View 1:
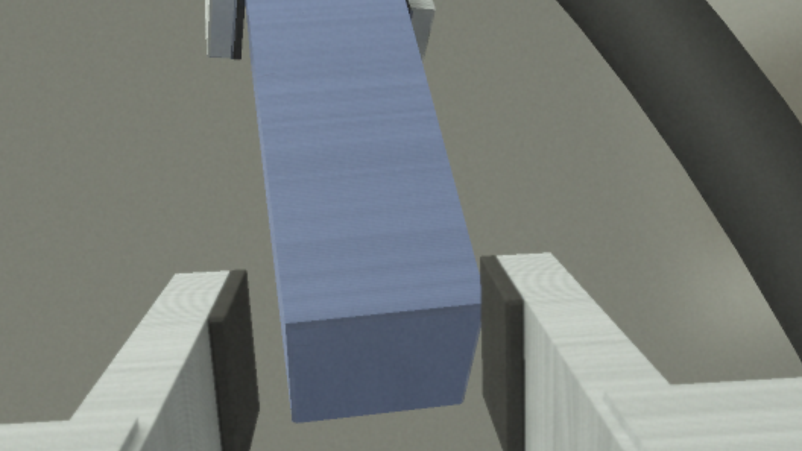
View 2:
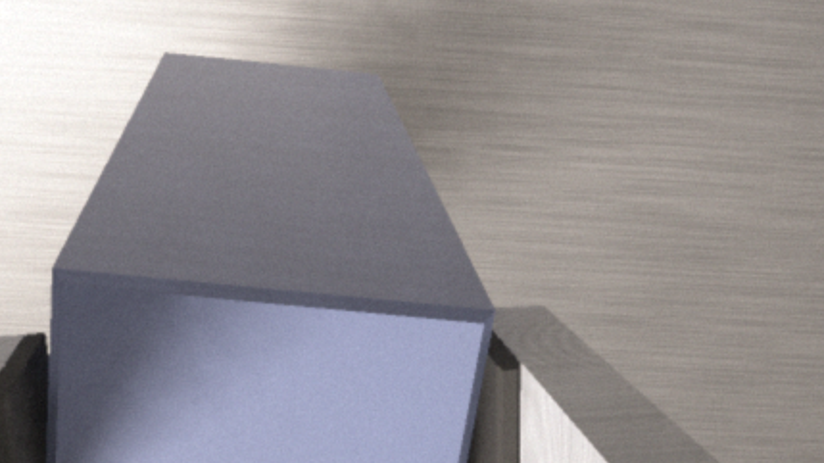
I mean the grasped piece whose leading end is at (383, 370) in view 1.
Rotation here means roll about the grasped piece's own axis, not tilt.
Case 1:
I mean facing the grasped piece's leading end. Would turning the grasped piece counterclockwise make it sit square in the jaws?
No
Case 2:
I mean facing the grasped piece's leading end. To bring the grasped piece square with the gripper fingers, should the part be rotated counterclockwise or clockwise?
Clockwise
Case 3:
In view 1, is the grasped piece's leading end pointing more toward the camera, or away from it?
Toward
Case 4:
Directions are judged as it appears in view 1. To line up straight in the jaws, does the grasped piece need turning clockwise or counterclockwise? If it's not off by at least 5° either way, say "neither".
Clockwise
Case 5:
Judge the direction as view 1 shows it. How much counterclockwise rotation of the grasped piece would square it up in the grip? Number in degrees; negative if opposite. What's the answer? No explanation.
-8.5
